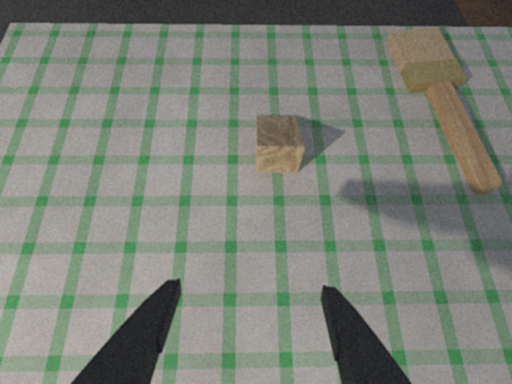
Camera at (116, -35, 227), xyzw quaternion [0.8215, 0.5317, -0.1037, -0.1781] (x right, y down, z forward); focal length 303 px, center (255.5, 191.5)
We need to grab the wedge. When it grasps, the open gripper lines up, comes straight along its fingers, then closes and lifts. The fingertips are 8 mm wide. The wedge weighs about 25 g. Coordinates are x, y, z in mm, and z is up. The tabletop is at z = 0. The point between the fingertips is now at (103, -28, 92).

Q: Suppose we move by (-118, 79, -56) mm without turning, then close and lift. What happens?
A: The fingers miss it, and close on air.

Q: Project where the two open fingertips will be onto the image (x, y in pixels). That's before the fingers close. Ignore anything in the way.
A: (243, 108) and (319, 111)

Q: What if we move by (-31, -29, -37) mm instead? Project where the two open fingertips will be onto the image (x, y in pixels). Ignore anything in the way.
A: (127, 262) and (234, 267)

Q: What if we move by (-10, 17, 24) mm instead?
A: (202, 233) and (361, 240)
